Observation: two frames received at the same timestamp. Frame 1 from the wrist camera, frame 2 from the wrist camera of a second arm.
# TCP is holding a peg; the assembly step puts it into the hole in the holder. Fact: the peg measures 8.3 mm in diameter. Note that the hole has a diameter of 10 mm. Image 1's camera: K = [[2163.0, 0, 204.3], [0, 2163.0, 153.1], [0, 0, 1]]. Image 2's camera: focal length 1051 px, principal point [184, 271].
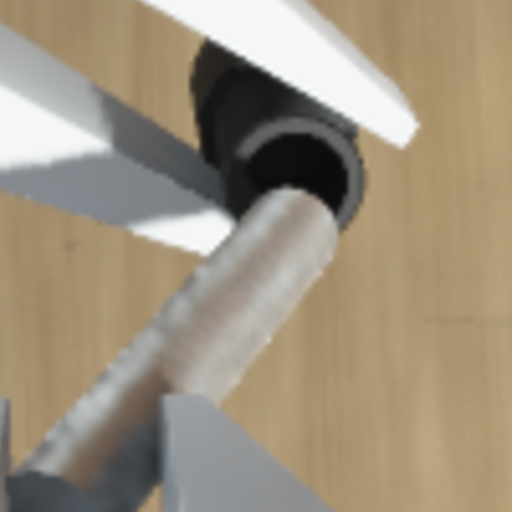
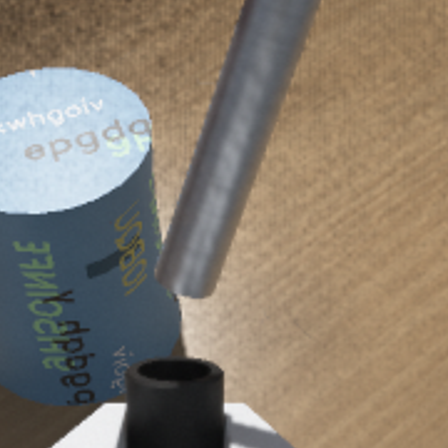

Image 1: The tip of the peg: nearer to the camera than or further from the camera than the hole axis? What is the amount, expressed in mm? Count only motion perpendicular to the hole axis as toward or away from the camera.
0.3 mm further

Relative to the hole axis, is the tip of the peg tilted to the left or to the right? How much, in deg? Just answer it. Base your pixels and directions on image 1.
24 degrees right

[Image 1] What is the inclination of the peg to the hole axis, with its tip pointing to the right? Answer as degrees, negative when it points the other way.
24

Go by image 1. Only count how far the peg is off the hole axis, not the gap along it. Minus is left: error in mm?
-1.5 mm
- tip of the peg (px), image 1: [292, 232]
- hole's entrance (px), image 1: [295, 183]
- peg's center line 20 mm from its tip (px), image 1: [213, 327]
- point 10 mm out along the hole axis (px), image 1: [305, 215]
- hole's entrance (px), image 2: [174, 369]
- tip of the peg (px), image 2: [184, 280]
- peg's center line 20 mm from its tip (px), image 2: [232, 144]
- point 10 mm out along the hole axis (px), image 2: [174, 297]
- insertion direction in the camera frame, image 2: [0.00, 0.98, 0.21]
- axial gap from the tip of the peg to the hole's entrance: 12.4 mm
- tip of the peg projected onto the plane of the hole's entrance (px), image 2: [184, 371]
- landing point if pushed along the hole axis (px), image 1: [280, 191]
